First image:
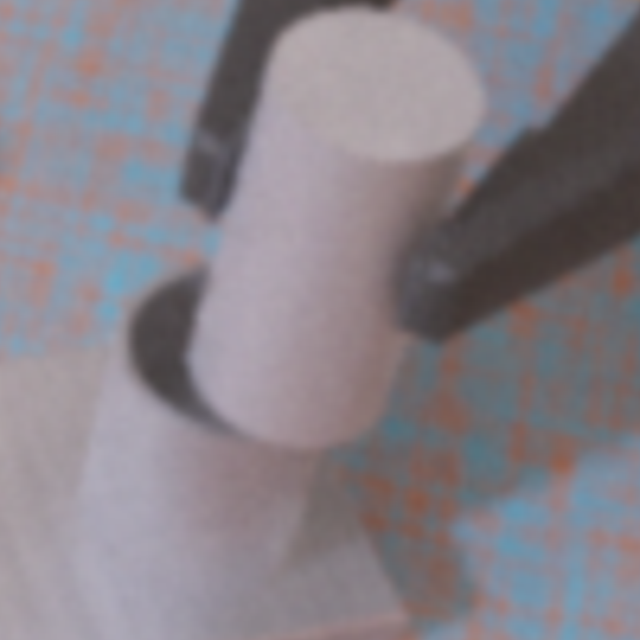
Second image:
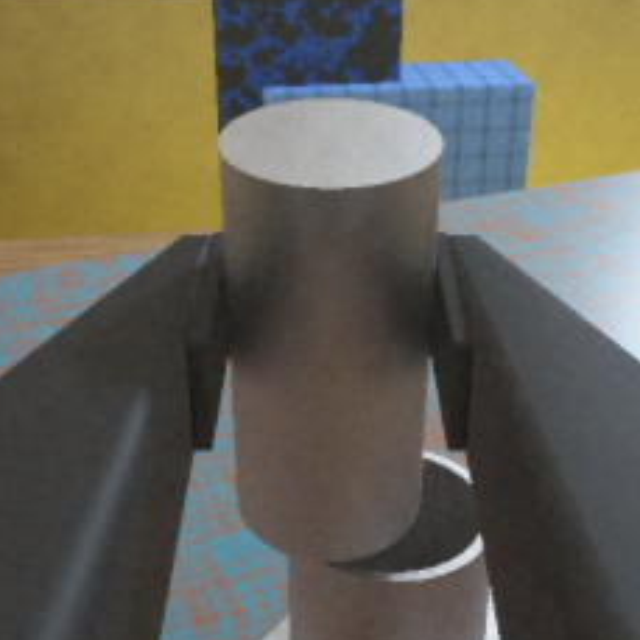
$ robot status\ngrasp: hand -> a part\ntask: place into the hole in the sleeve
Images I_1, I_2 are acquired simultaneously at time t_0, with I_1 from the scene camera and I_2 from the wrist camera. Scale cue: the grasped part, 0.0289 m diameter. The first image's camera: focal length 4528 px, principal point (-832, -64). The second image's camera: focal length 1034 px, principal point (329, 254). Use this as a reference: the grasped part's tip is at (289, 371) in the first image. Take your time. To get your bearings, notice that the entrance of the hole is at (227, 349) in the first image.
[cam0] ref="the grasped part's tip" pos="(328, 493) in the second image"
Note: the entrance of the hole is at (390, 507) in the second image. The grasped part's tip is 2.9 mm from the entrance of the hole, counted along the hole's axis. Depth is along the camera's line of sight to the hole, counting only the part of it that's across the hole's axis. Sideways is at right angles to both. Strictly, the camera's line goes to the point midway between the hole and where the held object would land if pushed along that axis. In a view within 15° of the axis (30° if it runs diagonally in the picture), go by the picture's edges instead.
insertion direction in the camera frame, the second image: [0.00, 0.91, 0.42]
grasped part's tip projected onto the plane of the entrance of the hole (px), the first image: (285, 383)
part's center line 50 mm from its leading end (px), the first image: (360, 136)
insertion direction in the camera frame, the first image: [0.02, 0.68, 0.74]
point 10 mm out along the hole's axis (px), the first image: (238, 308)
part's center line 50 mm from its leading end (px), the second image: (330, 211)
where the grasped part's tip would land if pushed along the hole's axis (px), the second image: (328, 508)
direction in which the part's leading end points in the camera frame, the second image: [0.00, 0.87, 0.49]
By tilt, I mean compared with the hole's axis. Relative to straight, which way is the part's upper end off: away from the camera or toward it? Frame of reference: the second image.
Its upper end is off toward the camera.
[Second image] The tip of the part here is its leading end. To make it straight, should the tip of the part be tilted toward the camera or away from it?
The tip should be tilted 5° toward the camera.
